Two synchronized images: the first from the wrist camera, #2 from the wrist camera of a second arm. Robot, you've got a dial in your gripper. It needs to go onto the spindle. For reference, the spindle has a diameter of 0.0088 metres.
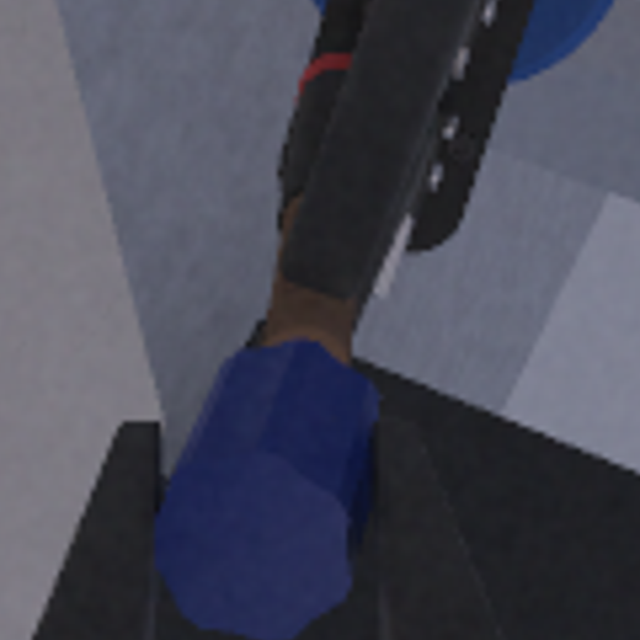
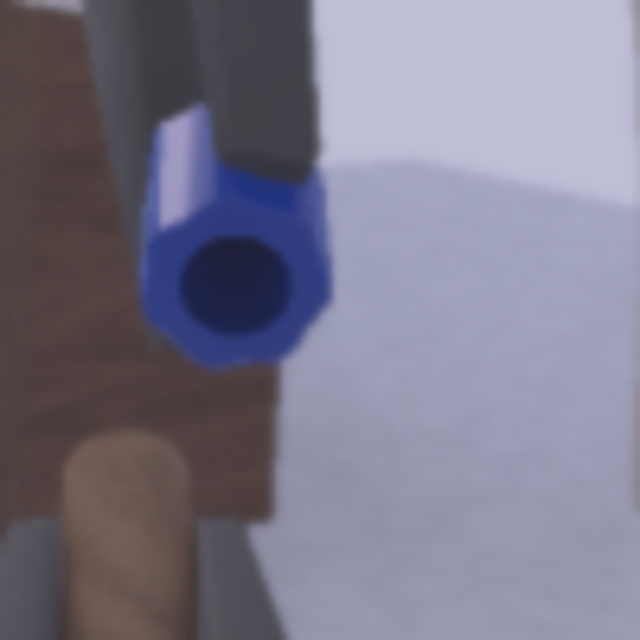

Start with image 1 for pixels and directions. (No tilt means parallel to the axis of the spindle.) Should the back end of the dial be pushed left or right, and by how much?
Right, 5°

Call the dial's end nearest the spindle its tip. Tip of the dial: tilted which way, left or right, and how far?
5° to the right

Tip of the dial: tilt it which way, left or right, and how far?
5° to the left

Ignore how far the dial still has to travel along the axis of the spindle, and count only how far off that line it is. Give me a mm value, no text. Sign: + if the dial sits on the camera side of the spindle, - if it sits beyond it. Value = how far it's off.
9.1

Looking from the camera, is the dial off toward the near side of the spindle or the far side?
Near side

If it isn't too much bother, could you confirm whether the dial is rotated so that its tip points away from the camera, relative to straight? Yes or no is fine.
Yes

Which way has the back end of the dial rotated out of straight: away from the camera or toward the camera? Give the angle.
Toward the camera, 3°
